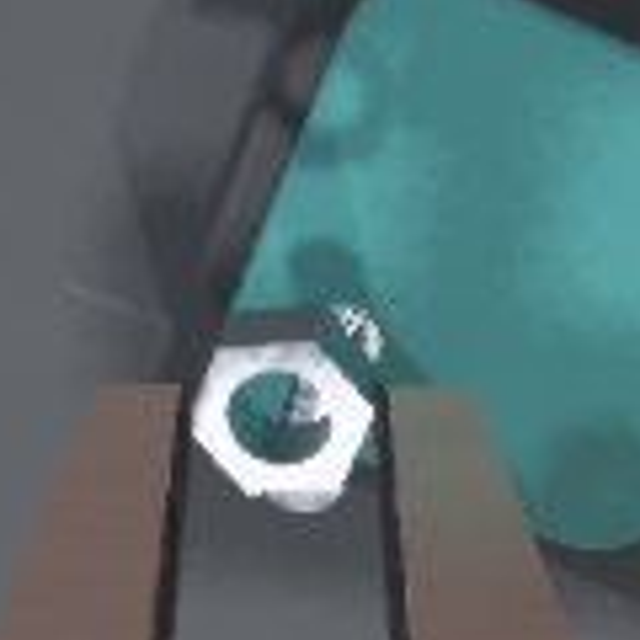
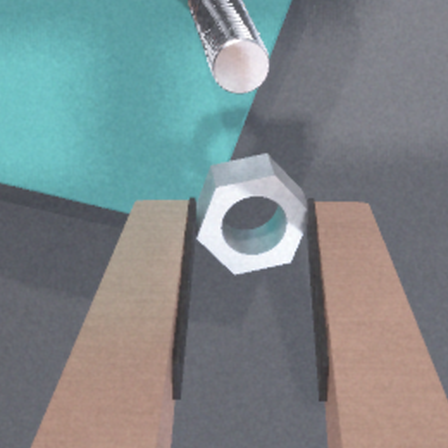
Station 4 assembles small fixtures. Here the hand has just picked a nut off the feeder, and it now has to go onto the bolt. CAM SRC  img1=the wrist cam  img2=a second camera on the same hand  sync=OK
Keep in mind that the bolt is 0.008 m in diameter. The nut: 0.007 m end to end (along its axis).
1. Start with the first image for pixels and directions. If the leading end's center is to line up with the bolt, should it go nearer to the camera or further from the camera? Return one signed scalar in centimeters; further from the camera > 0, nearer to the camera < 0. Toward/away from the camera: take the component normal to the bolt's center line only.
1.45
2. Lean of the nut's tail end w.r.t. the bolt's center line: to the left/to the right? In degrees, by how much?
Right, 2 degrees
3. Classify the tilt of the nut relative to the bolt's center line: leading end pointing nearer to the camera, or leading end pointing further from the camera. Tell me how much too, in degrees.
Nearer, 1 degree
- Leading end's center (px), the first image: (291, 376)
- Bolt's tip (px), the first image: (300, 477)
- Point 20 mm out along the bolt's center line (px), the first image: (259, 603)
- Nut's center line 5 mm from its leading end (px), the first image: (282, 407)
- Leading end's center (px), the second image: (247, 201)
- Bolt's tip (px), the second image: (241, 67)
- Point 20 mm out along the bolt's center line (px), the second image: (267, 131)
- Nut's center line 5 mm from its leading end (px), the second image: (252, 219)
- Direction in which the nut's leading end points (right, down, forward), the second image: [-0.13, -0.50, 0.86]
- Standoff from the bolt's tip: 0.95 cm
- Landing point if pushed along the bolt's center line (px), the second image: (236, 168)
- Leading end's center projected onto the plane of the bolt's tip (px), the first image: (310, 325)
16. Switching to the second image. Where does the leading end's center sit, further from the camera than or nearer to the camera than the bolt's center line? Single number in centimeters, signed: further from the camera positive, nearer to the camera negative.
1.39
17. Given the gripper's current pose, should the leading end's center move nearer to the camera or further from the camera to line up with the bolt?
Nearer
